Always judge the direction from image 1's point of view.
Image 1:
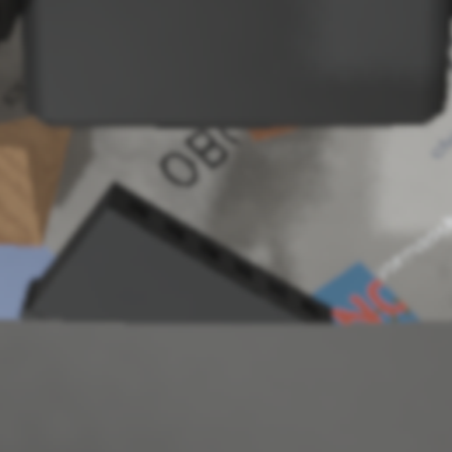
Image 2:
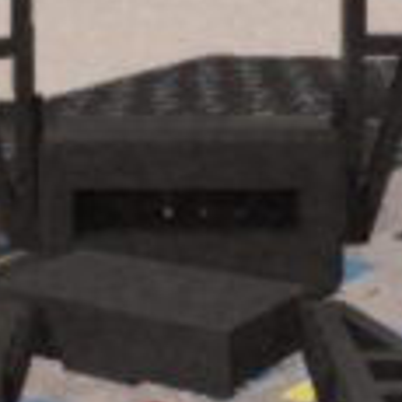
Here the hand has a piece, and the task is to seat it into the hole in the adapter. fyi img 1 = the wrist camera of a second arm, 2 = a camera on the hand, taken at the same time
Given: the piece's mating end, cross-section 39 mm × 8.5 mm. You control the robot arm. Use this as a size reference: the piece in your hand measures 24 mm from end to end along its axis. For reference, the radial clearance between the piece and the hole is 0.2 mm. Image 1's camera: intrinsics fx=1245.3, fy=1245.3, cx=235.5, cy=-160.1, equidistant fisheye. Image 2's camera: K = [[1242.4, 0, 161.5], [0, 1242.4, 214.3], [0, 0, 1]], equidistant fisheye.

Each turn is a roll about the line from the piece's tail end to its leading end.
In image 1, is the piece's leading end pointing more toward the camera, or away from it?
Toward
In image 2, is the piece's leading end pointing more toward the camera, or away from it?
Away
